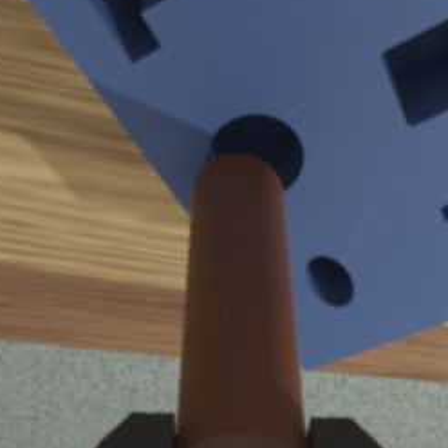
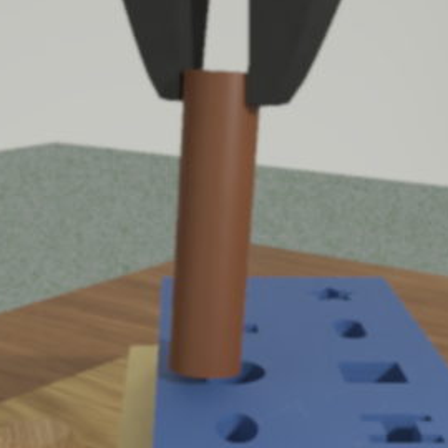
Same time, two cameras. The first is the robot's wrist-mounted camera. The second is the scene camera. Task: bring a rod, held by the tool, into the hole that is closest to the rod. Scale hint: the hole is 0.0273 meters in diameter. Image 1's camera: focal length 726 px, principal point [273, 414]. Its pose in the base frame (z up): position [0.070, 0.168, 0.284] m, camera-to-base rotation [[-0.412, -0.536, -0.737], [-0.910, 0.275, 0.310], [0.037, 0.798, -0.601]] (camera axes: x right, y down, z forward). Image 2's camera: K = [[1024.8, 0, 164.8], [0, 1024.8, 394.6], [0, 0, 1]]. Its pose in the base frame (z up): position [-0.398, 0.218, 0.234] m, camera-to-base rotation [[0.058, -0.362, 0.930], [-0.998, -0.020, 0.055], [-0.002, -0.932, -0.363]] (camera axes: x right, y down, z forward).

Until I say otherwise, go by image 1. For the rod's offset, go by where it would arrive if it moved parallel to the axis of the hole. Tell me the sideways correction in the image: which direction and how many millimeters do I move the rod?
Right, 5 mm

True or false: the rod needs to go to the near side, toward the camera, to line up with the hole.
True

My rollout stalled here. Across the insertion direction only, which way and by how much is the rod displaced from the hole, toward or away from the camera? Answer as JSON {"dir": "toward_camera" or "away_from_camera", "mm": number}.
{"dir": "away_from_camera", "mm": 10}

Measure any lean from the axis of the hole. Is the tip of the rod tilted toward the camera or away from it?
away
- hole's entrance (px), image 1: [255, 159]
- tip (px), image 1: [237, 196]
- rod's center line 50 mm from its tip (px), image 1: [239, 305]
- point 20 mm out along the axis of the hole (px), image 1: [257, 203]
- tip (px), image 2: [204, 368]
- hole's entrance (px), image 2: [229, 371]
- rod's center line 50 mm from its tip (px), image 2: [213, 230]
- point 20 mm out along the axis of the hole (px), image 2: [230, 320]
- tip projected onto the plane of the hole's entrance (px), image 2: [204, 377]
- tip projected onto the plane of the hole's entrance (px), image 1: [237, 189]
